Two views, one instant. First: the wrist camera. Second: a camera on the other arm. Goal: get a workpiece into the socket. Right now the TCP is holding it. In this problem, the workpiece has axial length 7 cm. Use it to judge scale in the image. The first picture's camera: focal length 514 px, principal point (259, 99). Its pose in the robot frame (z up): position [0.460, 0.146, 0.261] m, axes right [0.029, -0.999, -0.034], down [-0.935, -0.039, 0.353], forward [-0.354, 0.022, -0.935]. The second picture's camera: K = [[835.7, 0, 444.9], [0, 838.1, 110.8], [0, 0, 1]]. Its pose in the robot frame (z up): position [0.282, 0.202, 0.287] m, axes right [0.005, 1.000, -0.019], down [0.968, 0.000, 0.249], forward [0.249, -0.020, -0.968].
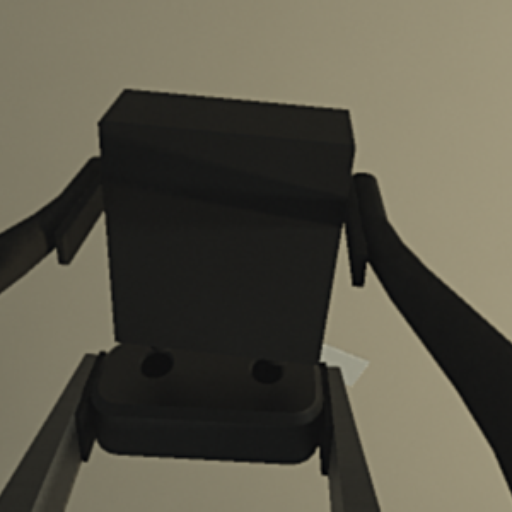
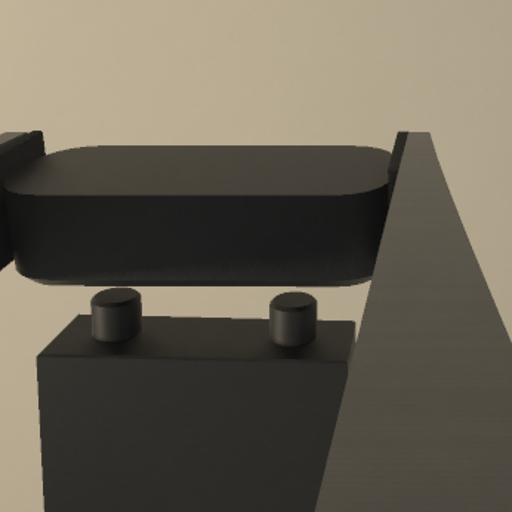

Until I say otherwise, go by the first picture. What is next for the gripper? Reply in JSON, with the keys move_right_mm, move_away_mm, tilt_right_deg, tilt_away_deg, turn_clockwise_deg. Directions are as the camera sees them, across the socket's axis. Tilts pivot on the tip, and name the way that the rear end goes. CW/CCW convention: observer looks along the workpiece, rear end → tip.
{"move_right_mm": -2.3, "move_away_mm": 1.3, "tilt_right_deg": -2, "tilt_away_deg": 5, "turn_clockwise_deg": -2}
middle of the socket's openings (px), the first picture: (211, 366)
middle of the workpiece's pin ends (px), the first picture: (219, 346)
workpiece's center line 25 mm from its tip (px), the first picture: (223, 276)
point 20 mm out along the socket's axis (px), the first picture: (211, 308)
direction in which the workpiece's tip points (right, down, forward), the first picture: [-0.07, 0.90, 0.43]
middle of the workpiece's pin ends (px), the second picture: (205, 297)
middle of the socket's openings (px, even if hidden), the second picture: (216, 252)
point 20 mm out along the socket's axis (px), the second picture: (225, 355)
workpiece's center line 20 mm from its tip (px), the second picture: (206, 403)
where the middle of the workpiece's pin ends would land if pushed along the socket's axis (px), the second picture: (201, 254)
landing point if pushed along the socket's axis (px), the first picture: (219, 369)
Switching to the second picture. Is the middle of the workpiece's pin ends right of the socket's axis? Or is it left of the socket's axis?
left
